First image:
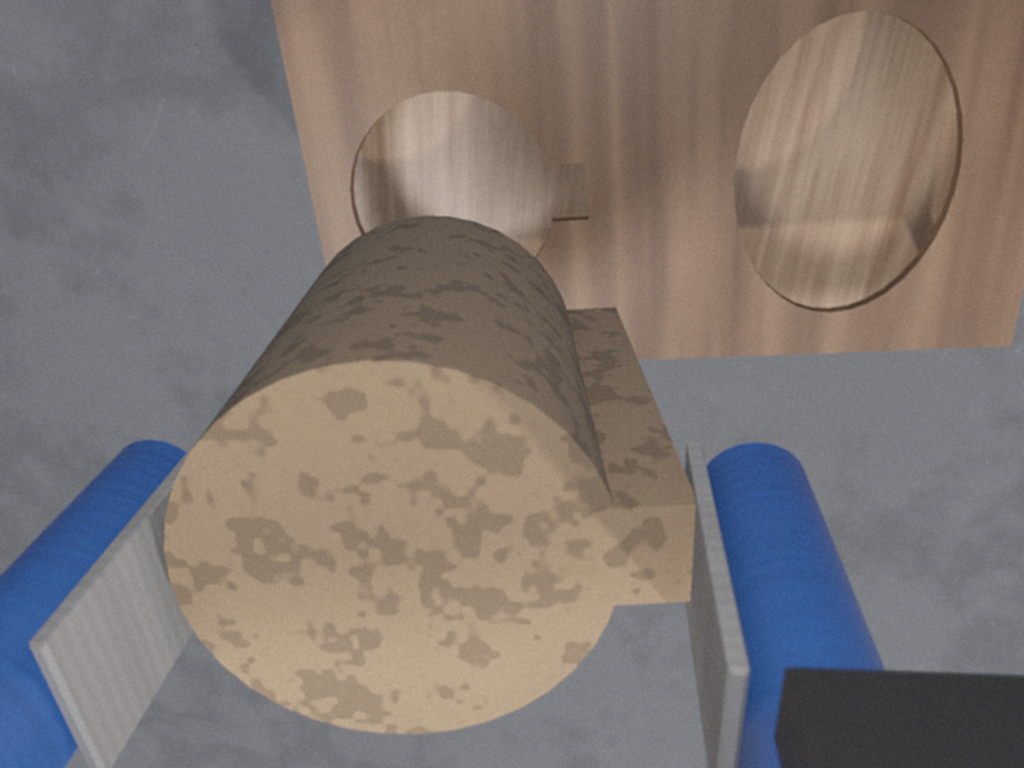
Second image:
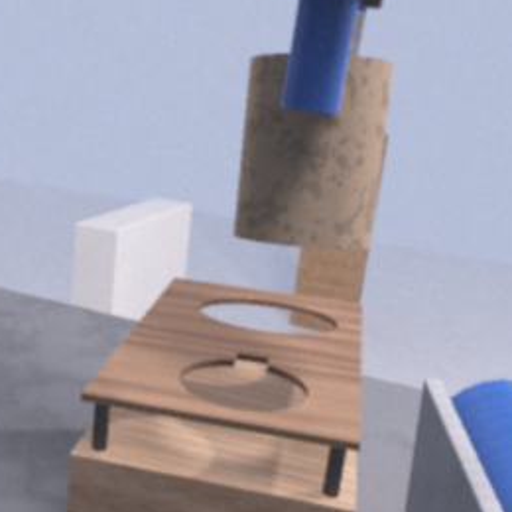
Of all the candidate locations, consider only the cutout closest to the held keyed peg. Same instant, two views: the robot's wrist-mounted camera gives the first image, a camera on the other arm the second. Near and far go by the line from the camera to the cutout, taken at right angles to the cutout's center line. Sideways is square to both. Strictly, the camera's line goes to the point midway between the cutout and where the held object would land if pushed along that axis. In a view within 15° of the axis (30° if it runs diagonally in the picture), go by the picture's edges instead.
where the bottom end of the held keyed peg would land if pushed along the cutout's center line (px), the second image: (280, 383)
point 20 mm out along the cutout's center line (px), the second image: (250, 326)
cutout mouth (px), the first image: (451, 200)
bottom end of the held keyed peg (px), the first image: (438, 349)

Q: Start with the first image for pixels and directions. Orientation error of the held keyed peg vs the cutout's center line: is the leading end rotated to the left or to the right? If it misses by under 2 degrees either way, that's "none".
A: left

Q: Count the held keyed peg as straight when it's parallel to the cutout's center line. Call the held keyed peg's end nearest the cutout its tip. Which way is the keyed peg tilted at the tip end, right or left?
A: Left

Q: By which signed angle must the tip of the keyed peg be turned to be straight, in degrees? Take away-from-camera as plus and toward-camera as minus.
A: -6°

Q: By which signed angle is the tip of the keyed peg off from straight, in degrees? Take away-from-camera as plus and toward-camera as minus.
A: +6°

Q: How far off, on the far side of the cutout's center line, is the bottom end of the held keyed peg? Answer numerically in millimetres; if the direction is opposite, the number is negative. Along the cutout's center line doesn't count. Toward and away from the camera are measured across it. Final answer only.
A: 6.2

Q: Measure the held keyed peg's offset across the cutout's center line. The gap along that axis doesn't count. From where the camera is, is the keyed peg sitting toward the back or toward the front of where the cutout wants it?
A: back
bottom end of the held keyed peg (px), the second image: (300, 240)

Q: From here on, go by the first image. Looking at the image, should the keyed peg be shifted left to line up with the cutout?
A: Yes

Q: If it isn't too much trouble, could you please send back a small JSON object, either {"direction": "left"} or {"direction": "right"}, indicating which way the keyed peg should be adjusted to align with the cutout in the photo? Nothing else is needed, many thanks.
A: {"direction": "left"}
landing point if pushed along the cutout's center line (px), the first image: (482, 253)
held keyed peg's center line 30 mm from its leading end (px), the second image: (311, 141)

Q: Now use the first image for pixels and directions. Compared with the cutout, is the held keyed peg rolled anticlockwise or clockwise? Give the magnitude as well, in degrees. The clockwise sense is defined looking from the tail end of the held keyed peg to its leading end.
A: clockwise, 2 degrees

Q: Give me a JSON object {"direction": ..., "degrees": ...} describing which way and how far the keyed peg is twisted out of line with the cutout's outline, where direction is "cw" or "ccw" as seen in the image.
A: {"direction": "cw", "degrees": 2}
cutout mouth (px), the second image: (243, 383)
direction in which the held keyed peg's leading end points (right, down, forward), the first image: [-0.01, -0.41, 0.91]
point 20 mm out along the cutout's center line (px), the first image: (431, 227)
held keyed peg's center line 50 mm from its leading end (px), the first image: (400, 546)
